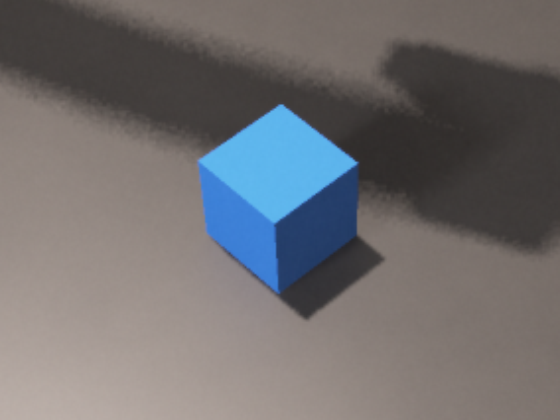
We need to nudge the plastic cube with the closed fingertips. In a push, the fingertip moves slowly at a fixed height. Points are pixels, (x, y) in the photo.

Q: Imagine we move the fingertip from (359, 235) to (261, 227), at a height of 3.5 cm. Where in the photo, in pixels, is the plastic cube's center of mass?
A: (279, 199)

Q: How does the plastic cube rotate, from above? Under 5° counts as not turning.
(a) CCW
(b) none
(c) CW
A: c
